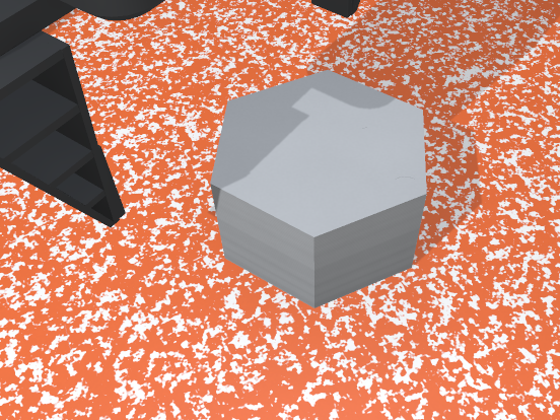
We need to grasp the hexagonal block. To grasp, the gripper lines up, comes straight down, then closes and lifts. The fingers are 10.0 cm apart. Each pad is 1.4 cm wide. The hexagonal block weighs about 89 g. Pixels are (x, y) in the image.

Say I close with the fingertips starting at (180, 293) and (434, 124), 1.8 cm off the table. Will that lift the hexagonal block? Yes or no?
Yes
